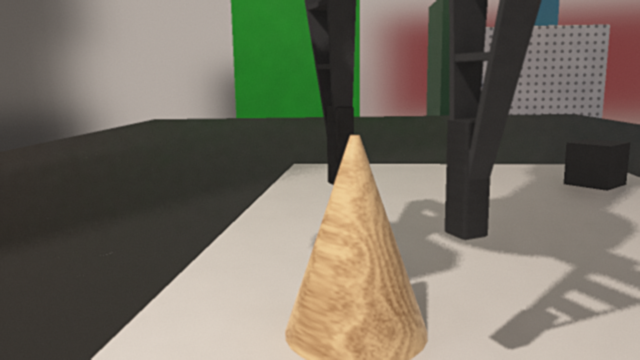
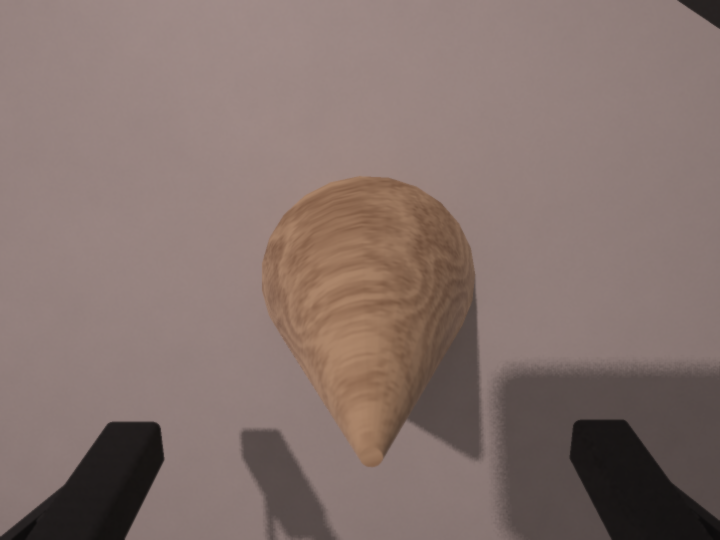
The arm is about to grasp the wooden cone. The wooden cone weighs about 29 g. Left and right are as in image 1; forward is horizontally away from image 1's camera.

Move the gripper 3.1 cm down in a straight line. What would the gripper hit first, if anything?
Nothing
